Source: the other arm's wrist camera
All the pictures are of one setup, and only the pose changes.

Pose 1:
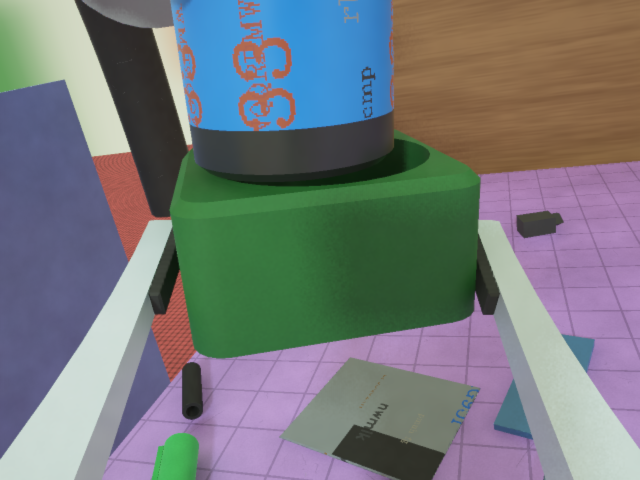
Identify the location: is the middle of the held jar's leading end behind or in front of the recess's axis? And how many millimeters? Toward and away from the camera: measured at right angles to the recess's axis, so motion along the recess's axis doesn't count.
3.6 mm in front

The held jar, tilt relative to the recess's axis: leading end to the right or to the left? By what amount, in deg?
0.0°
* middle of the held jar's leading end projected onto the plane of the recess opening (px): [295, 161]

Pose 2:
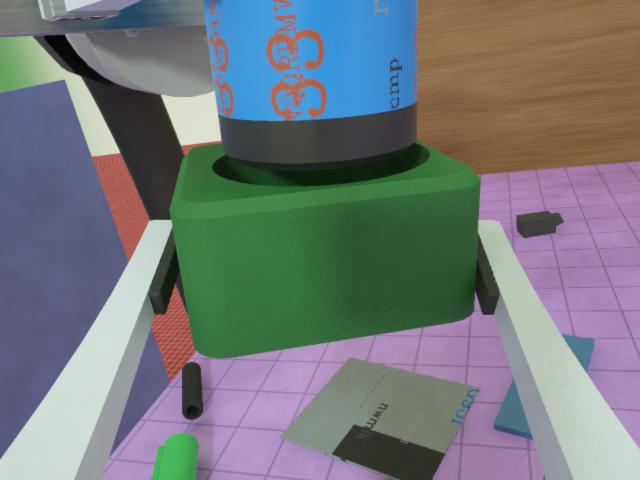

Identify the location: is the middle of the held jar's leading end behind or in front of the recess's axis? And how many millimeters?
0.0 mm

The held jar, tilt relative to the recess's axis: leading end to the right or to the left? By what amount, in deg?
0.0°
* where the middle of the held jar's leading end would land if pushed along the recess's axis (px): [320, 156]

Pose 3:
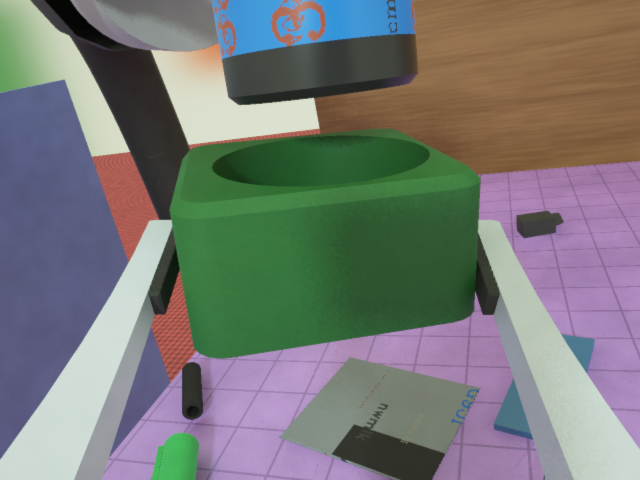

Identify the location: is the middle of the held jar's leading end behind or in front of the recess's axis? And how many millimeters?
6.6 mm behind

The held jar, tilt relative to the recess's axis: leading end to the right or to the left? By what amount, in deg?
3.5° right
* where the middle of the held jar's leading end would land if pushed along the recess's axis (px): [326, 150]

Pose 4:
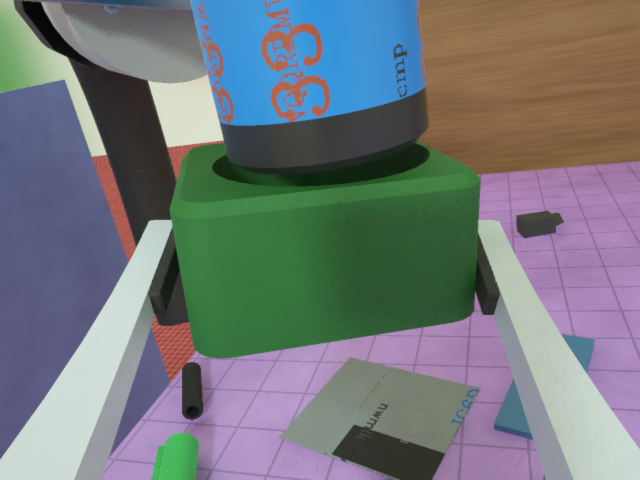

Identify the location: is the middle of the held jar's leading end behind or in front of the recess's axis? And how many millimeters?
5.2 mm in front

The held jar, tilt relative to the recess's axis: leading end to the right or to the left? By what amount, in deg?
5.9° right
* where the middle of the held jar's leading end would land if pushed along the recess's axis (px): [329, 160]

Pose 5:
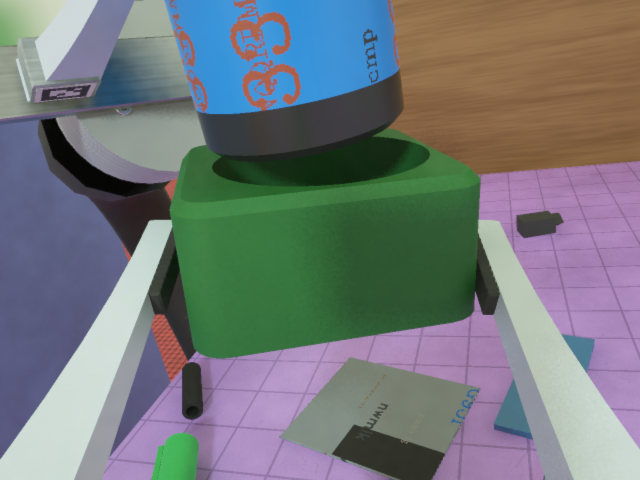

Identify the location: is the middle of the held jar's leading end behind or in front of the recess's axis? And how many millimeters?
2.7 mm in front

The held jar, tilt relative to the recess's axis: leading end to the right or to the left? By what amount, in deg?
7.2° right
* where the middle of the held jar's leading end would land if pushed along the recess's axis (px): [308, 159]

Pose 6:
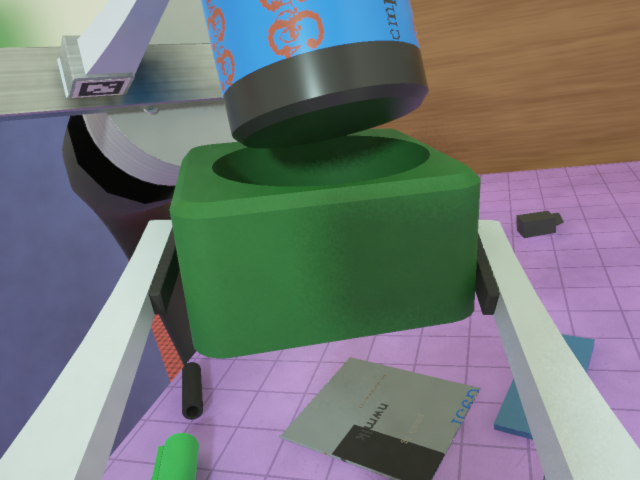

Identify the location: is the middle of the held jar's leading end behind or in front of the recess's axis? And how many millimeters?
2.7 mm in front

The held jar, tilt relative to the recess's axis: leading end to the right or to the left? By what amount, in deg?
9.2° right
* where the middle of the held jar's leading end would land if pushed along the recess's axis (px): [333, 158]

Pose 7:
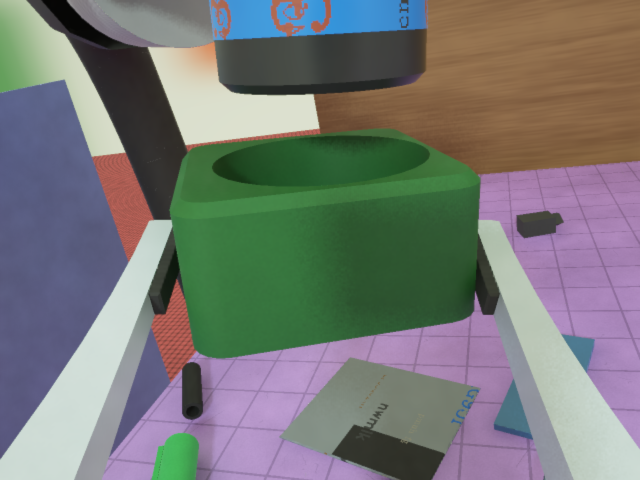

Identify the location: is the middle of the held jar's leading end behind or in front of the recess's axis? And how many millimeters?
2.1 mm in front

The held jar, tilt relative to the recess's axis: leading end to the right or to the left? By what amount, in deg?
0.5° left
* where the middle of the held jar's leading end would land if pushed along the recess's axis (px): [327, 158]

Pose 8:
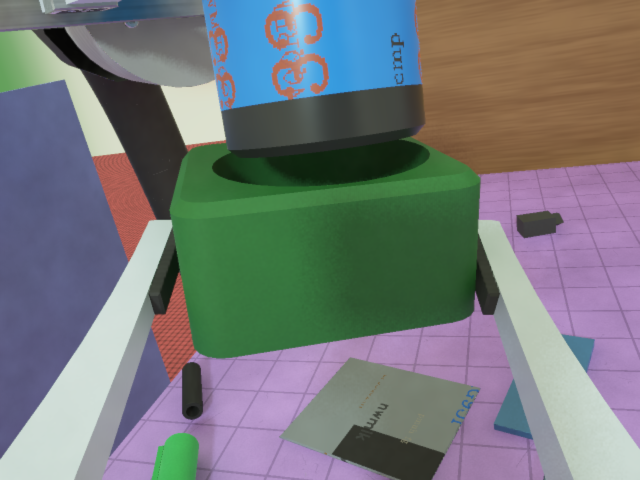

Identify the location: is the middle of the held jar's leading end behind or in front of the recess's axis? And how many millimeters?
2.8 mm in front

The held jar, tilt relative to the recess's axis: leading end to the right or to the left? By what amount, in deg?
3.8° right
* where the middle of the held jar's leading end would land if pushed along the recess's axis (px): [327, 158]
